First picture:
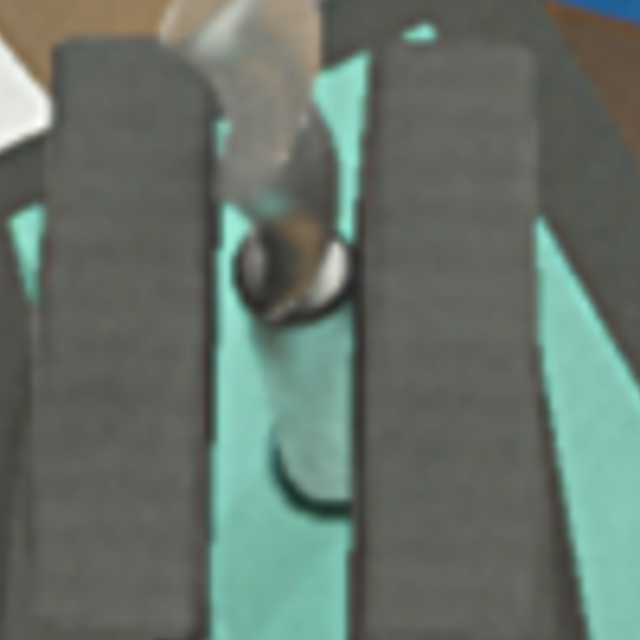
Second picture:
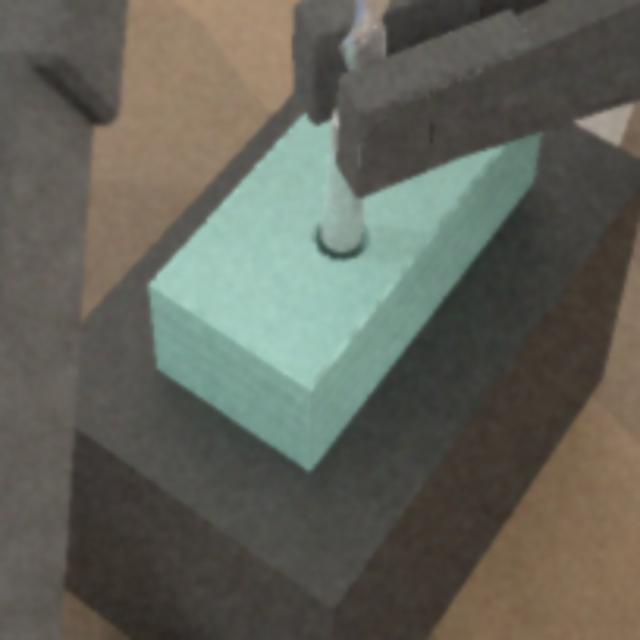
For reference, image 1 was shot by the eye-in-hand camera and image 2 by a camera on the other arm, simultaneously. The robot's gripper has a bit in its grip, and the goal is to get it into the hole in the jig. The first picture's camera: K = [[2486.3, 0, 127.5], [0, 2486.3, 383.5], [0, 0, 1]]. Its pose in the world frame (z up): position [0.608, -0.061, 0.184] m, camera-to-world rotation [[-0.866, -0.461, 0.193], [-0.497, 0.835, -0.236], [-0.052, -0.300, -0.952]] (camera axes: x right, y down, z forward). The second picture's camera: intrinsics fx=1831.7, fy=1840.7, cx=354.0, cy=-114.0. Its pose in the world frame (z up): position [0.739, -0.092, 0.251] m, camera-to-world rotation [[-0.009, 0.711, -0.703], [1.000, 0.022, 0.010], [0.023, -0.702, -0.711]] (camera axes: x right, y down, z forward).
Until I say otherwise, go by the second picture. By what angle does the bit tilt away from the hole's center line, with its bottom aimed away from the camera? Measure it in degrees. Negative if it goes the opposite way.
4
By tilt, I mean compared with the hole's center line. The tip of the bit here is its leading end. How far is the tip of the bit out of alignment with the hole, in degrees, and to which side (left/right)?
2 degrees, left
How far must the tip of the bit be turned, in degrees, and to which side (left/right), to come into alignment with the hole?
2 degrees, right
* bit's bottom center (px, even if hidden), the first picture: (334, 454)
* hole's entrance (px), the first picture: (334, 456)
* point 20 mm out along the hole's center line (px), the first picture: (348, 314)
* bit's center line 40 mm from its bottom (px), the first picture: (255, 99)
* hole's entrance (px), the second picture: (340, 237)
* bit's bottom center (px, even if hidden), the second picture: (340, 235)
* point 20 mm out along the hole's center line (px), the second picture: (344, 131)
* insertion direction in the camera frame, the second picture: [-0.02, 0.70, 0.71]
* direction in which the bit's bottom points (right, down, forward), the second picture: [-0.06, 0.64, 0.76]
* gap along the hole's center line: 0.3 mm
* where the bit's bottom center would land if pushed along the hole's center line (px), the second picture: (340, 237)
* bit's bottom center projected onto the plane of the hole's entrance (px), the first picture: (334, 456)
